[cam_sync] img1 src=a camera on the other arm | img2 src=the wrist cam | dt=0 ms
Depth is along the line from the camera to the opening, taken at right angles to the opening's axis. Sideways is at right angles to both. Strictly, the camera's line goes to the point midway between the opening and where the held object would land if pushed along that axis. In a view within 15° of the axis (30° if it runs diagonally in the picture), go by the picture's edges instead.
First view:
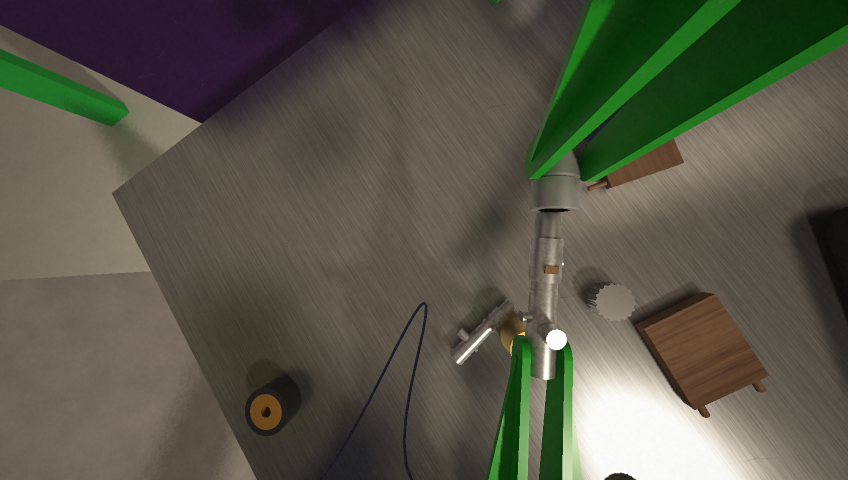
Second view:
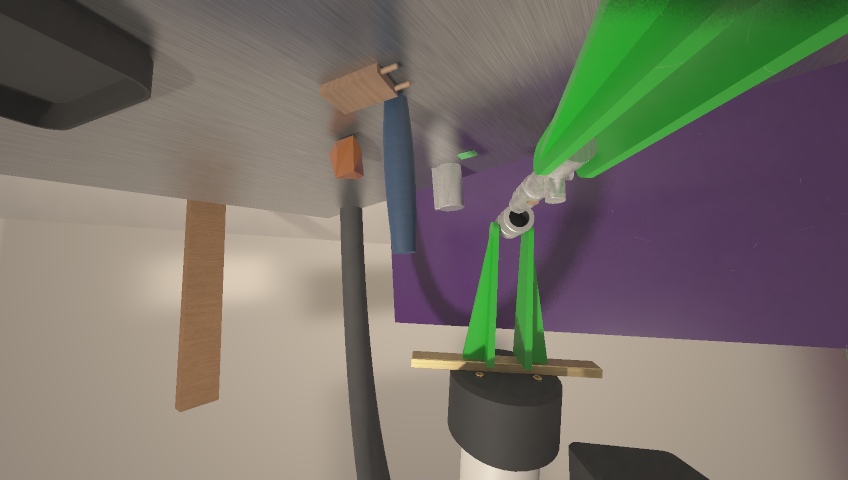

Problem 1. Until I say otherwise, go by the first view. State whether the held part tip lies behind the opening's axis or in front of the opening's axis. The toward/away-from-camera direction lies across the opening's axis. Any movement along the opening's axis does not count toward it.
behind

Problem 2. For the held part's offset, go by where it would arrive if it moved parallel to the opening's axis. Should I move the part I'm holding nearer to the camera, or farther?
I should move it nearer.

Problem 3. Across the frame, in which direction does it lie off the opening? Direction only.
left

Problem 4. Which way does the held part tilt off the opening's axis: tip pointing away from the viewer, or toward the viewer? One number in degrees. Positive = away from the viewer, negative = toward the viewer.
-2

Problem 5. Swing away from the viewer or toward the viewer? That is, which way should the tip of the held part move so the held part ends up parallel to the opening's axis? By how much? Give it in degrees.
2° away

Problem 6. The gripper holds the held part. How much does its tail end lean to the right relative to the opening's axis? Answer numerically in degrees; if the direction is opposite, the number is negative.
-1
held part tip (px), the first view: (548, 213)
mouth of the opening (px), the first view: (553, 210)
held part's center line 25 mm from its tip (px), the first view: (544, 272)
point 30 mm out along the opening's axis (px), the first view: (550, 287)
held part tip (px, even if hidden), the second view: (517, 204)
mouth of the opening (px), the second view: (519, 217)
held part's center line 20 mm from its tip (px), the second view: (530, 192)
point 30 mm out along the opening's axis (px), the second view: (539, 202)
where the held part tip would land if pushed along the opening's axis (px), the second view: (517, 205)
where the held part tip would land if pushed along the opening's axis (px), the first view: (548, 212)

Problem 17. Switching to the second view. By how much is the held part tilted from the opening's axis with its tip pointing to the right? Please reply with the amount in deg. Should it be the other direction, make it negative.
0
